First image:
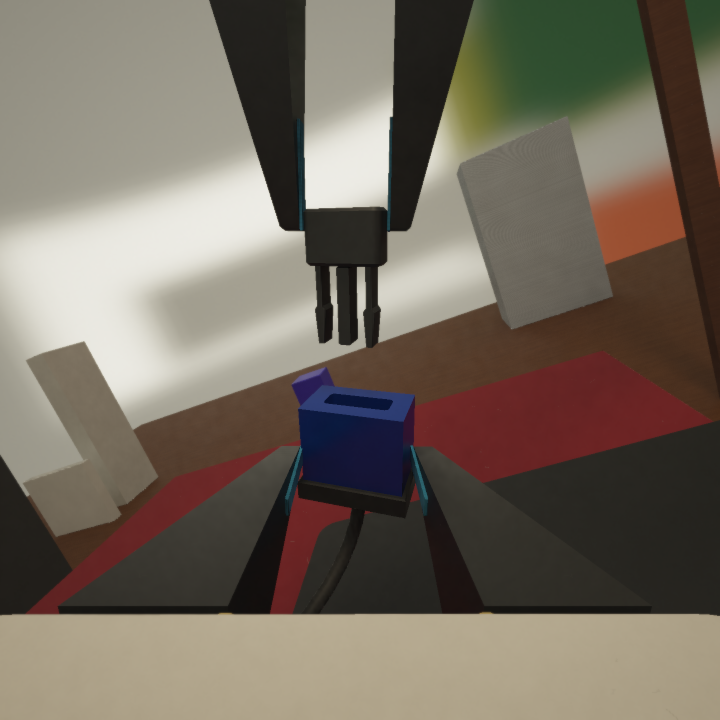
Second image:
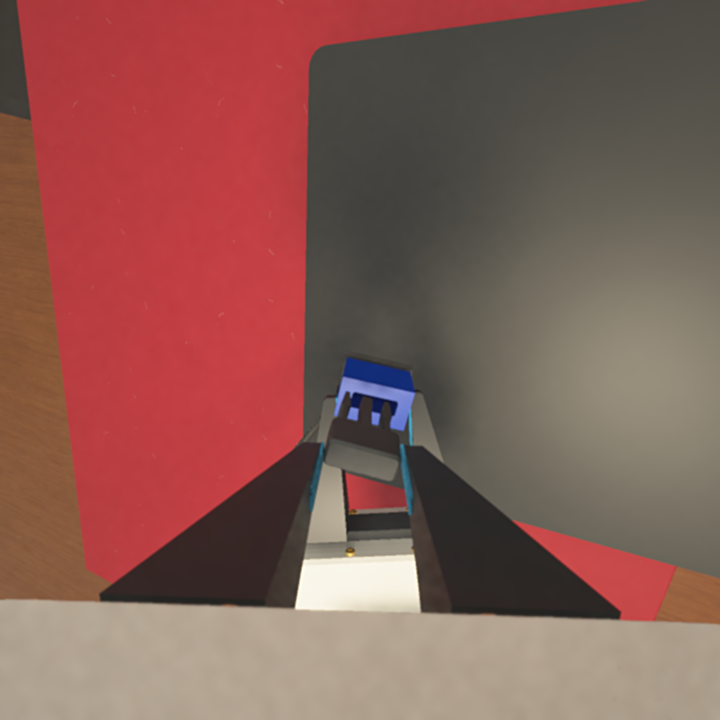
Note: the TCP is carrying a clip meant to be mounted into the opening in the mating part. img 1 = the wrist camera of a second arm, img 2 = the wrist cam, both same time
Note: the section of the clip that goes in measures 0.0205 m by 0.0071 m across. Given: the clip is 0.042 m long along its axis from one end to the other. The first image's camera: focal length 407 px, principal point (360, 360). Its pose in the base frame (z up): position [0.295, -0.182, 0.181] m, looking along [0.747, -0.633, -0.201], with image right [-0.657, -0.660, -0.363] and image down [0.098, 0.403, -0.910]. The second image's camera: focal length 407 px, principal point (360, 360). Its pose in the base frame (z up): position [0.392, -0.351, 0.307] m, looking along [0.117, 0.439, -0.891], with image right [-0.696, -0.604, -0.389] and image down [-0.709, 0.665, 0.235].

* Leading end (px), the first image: (348, 342)
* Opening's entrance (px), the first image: (358, 401)
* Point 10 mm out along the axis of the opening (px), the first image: (357, 372)
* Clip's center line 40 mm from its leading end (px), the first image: (345, 213)
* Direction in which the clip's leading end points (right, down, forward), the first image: [0.02, 0.95, 0.33]
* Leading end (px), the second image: (365, 404)
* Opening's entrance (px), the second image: (373, 404)
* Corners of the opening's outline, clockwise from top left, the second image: (352, 391), (399, 401), (394, 417), (349, 407)
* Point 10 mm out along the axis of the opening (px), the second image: (373, 414)
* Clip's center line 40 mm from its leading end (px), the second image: (362, 459)
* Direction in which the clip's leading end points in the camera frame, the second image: [0.04, -0.34, 0.94]
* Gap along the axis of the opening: 17.3 mm
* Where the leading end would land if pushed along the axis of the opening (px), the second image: (366, 387)
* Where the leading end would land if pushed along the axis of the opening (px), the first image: (349, 390)

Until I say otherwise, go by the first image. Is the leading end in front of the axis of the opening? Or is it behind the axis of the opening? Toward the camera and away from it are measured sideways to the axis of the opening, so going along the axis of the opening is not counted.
Behind

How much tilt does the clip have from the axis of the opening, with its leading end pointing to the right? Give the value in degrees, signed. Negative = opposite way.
0

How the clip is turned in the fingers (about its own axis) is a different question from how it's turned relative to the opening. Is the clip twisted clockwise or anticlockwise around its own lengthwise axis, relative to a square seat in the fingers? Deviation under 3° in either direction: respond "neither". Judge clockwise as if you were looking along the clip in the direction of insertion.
Clockwise

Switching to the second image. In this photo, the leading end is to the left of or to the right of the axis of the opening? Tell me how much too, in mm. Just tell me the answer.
Left, 3.8 mm
